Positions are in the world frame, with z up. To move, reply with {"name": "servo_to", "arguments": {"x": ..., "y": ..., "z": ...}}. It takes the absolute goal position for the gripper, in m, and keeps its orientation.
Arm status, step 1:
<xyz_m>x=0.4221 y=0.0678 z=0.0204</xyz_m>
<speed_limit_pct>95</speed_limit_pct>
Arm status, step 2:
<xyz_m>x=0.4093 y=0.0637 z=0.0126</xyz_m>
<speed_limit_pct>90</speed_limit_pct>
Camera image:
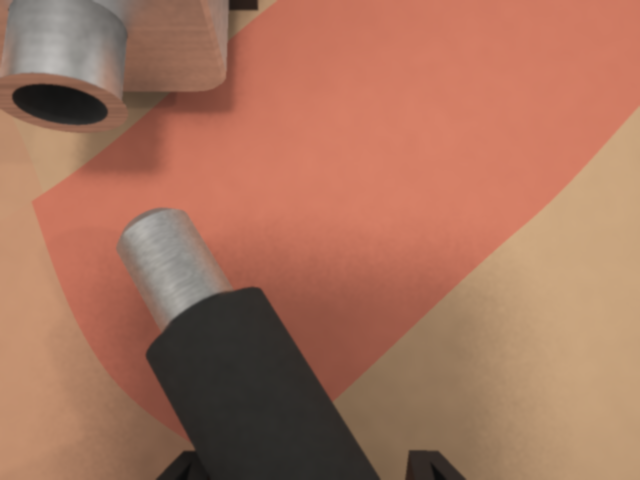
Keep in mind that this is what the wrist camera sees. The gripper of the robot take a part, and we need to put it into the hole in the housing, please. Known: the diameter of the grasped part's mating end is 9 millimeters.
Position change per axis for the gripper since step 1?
x=-0.0128 y=-0.0041 z=-0.0078
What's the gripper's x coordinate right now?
0.4093 m
